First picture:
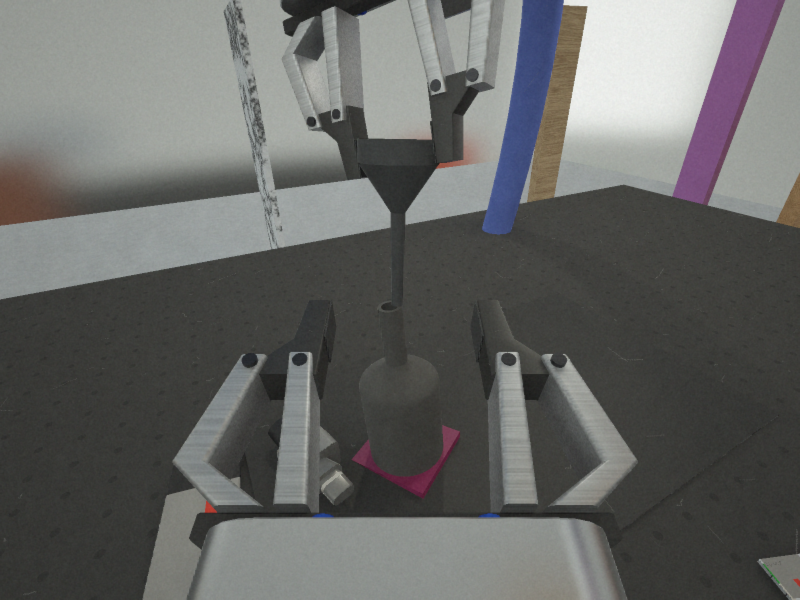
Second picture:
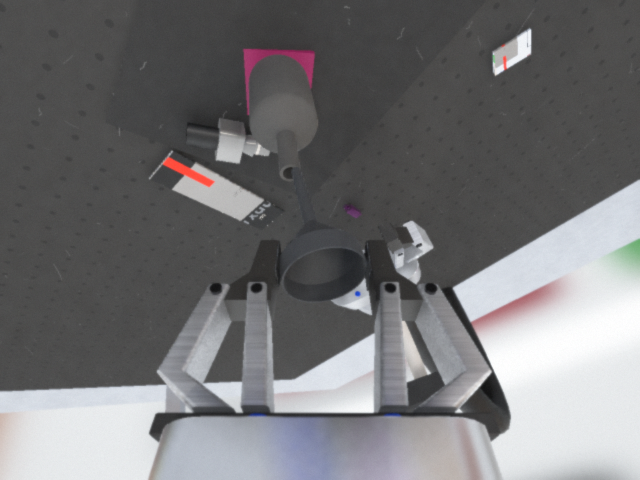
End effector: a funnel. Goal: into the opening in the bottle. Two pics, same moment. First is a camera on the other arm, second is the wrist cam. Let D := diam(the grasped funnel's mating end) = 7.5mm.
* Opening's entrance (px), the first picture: (389, 306)
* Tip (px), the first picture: (396, 304)
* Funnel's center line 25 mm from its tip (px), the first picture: (397, 259)
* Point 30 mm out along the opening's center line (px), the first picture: (383, 253)
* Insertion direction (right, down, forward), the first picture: [0.10, 0.88, 0.46]
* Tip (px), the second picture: (296, 171)
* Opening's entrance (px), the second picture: (290, 173)
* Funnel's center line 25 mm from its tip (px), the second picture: (303, 196)
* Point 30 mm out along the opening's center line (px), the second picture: (295, 209)
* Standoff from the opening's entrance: 0.6 mm
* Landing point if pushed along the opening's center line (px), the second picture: (296, 170)
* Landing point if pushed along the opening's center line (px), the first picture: (397, 305)
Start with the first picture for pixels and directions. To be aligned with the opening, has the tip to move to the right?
No
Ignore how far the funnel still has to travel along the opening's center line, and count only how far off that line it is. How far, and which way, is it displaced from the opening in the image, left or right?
4.0 mm right
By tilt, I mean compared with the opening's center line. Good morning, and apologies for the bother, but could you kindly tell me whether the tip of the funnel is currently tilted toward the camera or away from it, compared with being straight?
Toward
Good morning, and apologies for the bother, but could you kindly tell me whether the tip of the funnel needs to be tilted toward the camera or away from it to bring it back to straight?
Away
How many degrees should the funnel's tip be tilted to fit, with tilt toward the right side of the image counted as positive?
7°
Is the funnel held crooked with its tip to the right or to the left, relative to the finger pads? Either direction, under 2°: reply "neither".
Left
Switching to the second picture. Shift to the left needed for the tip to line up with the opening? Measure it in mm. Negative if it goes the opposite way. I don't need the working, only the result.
3.6
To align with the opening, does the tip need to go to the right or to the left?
Left
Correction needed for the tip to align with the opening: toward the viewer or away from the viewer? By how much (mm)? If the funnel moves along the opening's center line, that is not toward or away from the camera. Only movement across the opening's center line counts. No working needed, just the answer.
1.7 mm away
